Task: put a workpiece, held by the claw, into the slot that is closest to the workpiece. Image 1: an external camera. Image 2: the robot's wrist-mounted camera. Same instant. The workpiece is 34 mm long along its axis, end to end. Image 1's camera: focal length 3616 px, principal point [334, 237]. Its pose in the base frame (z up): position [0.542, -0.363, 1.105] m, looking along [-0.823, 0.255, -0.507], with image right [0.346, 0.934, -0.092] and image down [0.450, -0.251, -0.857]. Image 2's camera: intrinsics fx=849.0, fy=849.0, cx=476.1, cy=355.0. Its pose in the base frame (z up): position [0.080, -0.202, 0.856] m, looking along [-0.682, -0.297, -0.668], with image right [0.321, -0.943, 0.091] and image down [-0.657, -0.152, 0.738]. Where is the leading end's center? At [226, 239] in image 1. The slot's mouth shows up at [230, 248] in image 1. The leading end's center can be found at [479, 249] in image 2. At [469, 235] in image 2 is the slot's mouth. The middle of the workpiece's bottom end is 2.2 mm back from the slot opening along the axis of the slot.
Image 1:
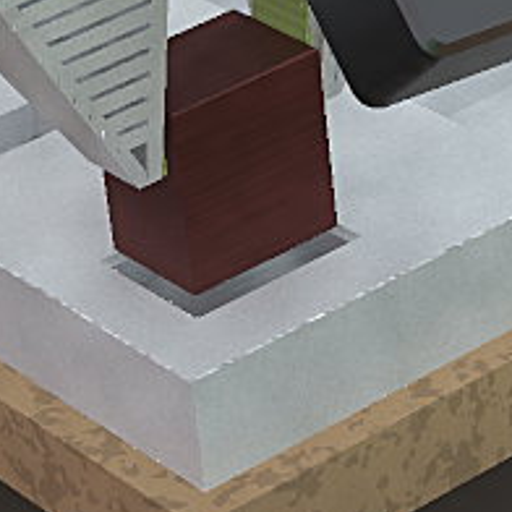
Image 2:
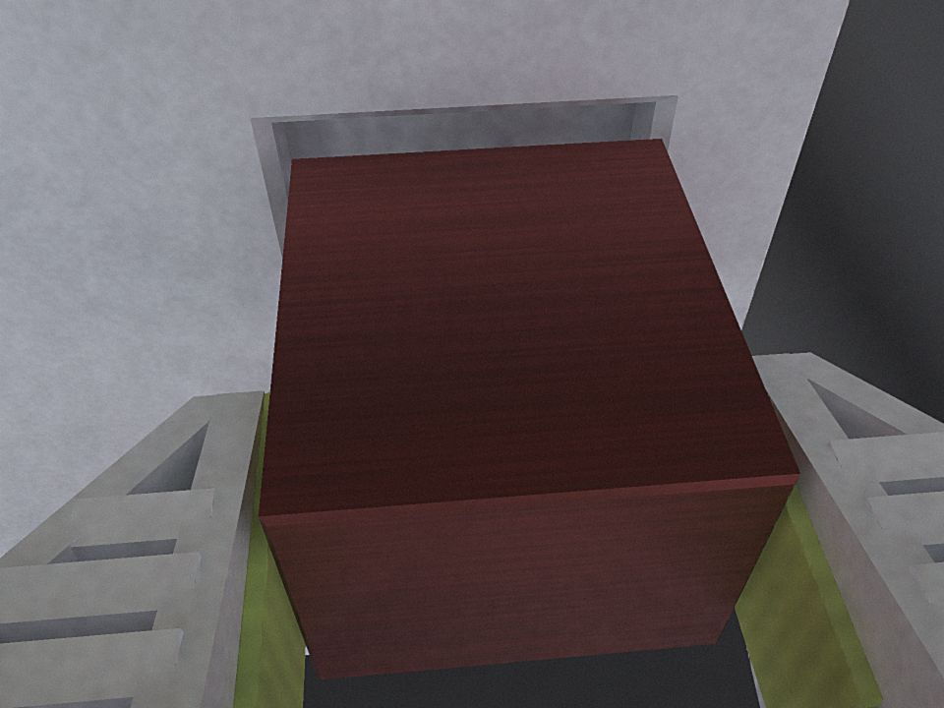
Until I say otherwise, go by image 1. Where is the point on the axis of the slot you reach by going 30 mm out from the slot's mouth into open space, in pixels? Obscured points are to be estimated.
[211, 93]

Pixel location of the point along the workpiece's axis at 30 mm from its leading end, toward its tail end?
[206, 83]

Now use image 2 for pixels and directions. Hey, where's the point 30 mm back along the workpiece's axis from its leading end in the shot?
[518, 535]

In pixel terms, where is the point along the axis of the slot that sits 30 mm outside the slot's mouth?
[505, 509]

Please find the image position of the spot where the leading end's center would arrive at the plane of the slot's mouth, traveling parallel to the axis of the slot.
[476, 234]

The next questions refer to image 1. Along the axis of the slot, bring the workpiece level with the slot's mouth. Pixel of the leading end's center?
[227, 250]

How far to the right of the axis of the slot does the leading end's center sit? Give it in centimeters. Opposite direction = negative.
-0.06

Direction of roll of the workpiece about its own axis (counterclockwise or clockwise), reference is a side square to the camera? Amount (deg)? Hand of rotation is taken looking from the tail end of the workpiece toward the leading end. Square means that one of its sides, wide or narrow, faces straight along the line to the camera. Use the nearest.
Counterclockwise, 34°

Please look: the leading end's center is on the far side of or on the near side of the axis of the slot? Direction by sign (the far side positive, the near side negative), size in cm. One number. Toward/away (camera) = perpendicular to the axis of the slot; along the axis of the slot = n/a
-0.04

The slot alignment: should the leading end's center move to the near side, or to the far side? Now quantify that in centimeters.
Far side, 0.04 cm

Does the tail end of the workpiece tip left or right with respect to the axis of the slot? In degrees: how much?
0°
